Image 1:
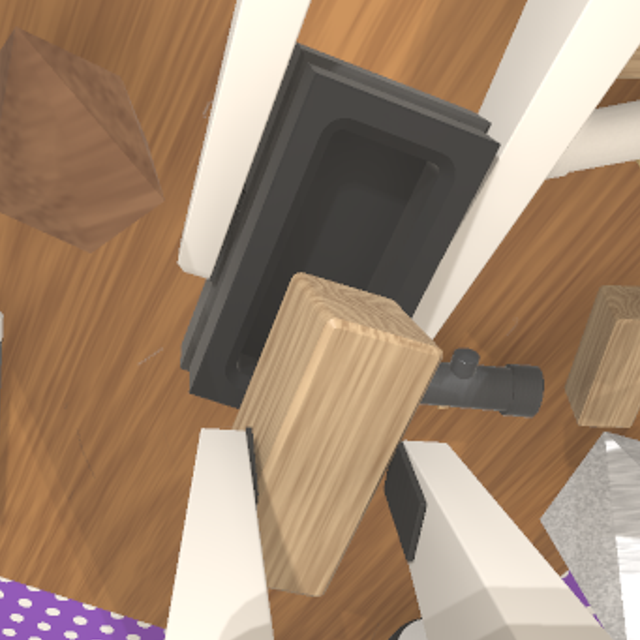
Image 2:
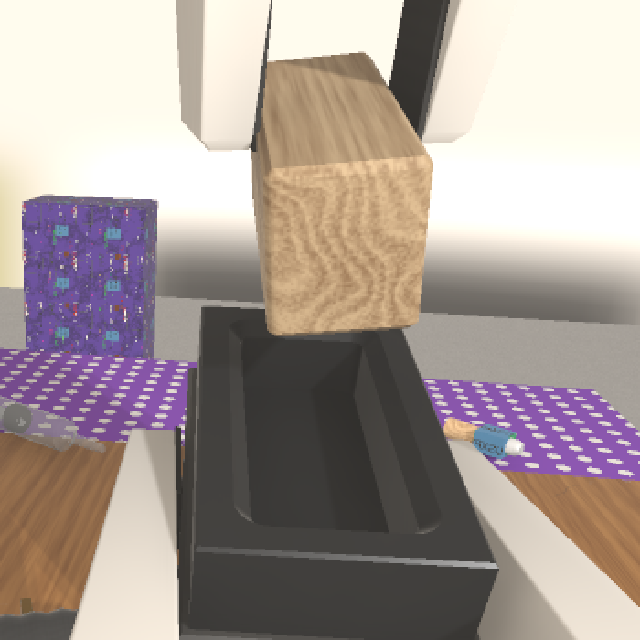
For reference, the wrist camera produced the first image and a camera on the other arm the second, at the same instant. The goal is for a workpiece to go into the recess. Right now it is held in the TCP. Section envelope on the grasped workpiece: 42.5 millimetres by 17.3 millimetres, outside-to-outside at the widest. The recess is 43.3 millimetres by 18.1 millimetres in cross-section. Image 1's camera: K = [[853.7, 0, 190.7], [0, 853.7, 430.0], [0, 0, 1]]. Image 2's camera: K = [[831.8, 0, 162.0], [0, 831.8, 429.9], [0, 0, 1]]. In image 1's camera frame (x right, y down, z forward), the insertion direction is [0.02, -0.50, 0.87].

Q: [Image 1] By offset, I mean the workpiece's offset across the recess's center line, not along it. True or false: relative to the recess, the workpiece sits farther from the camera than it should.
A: True
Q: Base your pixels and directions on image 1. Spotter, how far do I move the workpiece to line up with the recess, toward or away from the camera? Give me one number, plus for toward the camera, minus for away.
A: +13.8 mm
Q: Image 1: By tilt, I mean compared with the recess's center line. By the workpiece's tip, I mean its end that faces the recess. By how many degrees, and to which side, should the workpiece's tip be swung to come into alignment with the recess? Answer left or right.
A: 8 degrees, right
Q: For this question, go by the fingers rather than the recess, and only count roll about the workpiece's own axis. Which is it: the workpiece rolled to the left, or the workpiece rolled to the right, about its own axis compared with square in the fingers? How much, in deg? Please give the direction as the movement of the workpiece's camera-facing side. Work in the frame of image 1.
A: 15 deg right
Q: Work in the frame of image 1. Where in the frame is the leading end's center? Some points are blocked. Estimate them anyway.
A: (293, 407)
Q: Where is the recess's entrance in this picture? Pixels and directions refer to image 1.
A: (333, 279)
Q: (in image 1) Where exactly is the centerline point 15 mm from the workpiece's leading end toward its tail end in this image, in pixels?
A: (317, 455)
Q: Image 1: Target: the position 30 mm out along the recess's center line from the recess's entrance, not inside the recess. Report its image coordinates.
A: (362, 357)
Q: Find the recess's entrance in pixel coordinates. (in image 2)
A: (317, 406)
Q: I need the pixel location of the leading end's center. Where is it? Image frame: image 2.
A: (323, 254)
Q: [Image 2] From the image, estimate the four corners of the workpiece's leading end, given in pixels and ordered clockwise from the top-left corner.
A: (258, 199), (359, 191), (410, 328), (275, 337)
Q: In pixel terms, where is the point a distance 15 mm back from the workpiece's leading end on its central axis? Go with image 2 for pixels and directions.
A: (324, 144)
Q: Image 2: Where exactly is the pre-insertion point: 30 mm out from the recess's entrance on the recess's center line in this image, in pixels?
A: (355, 168)
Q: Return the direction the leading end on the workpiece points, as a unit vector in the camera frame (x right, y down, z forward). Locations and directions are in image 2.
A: [0.10, 0.79, 0.61]
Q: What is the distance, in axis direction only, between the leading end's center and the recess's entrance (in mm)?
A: 13.1
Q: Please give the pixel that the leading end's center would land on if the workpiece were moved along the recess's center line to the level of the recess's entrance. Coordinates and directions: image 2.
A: (310, 339)
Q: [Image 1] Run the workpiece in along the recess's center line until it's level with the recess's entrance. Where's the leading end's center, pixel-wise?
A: (286, 371)
